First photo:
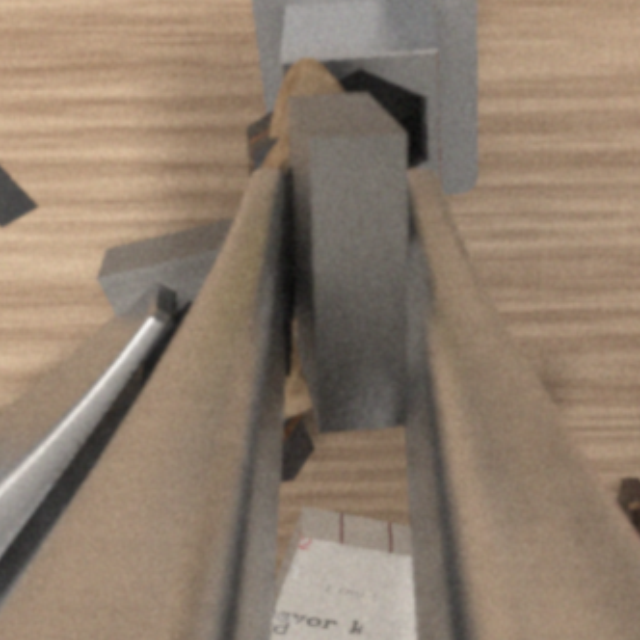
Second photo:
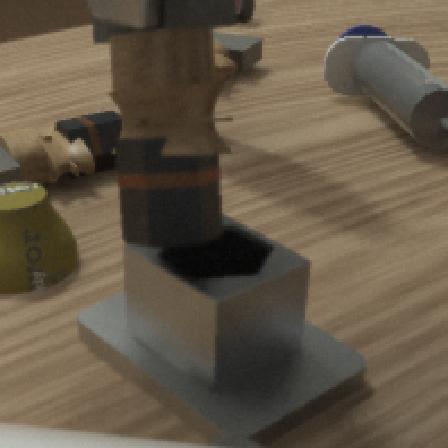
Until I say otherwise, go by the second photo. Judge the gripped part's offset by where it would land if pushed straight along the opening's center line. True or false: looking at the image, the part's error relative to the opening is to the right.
False
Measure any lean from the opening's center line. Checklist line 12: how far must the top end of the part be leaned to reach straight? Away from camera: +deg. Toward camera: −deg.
-20°
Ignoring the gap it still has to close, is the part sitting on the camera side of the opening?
Yes
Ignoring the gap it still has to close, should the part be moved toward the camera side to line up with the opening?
No
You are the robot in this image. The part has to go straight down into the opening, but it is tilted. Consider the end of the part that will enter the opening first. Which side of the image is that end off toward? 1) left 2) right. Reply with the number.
2
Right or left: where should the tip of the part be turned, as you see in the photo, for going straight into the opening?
left
